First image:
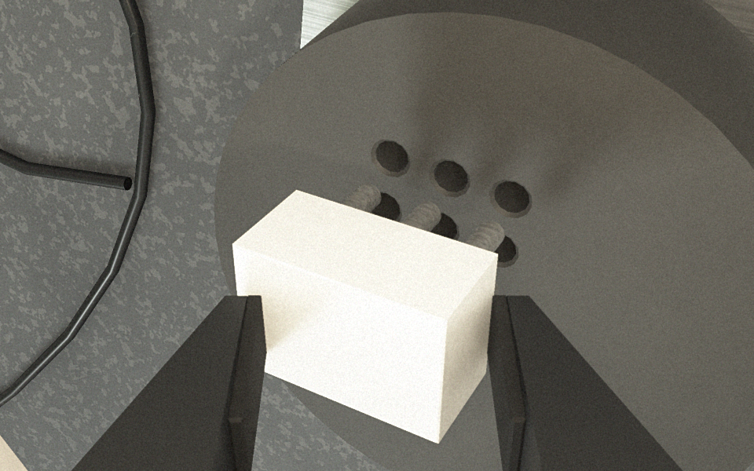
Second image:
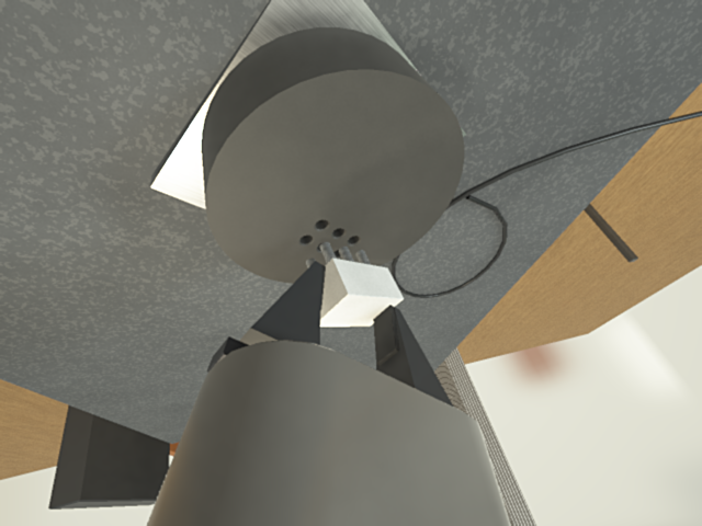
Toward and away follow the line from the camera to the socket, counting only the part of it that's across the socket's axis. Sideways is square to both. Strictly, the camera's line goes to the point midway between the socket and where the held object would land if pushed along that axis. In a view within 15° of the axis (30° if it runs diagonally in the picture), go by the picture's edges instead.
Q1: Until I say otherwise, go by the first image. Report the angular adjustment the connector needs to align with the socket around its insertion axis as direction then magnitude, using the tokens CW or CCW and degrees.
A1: CW 7
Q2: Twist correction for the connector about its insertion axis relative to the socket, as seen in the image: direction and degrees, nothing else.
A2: clockwise 7°
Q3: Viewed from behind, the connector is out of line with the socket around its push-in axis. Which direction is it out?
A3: Counterclockwise
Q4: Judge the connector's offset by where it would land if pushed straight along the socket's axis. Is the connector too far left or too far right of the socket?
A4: right
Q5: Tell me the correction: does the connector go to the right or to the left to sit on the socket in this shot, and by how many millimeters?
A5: To the left, 1.2 millimeters
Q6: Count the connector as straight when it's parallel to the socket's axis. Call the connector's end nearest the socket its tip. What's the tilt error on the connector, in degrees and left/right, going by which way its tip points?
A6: 5° right
